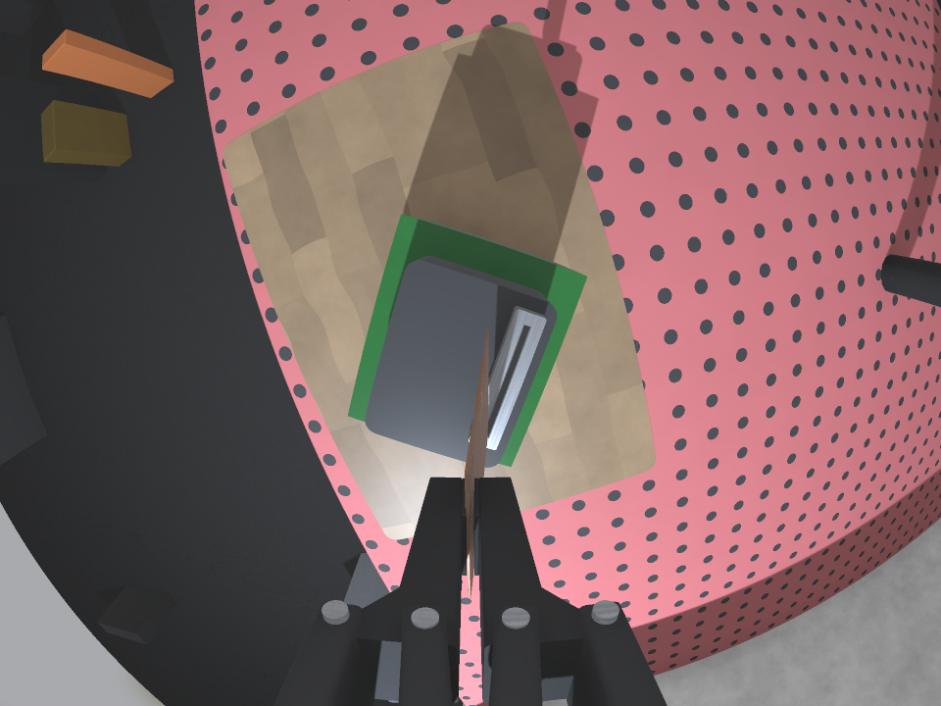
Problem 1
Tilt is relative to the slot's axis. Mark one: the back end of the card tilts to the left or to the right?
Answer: left
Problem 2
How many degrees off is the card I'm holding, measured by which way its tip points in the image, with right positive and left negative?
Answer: 4.2°
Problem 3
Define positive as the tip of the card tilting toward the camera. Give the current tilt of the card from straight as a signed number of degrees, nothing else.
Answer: 8.5
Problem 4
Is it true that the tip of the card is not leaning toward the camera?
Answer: No
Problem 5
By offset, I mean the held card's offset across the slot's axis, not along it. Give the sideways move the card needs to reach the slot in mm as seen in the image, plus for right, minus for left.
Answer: +8 mm
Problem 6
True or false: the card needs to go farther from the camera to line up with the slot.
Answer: True
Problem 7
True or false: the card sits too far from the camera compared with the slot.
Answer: False
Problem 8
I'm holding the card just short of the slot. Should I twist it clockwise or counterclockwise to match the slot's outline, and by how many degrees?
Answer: Clockwise, 18.1 degrees.
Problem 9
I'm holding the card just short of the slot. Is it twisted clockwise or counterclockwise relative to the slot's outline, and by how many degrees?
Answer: Counterclockwise, 18.1 degrees.
